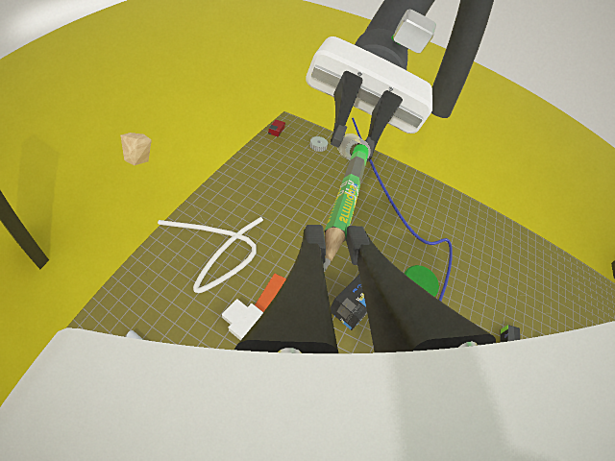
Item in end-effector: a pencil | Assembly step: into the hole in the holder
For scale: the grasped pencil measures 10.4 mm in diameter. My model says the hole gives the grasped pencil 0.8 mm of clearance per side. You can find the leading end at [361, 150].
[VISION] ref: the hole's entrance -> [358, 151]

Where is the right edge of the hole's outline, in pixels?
[366, 151]
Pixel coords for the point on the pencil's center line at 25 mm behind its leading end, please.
[356, 165]
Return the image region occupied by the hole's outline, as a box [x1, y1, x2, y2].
[349, 143, 366, 159]
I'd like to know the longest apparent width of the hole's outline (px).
16
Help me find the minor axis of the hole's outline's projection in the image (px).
16
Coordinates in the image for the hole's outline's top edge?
[358, 143]
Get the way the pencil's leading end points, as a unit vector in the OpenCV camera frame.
[0.26, -0.55, 0.79]
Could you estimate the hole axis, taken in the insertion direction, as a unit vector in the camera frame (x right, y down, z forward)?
[0.00, -0.31, 0.95]
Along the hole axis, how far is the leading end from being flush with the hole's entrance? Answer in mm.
Hard to tell when looking along the axis: probably 2 to 28 mm. A side view would help.
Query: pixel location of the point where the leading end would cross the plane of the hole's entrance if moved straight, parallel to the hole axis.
[358, 149]
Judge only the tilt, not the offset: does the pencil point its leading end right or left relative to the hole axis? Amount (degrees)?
15° right
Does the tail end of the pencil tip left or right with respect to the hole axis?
left
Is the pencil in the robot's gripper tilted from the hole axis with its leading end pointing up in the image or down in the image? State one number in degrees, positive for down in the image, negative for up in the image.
-16
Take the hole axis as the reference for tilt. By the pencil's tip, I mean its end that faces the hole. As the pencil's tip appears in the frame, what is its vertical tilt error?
Tip tilted up
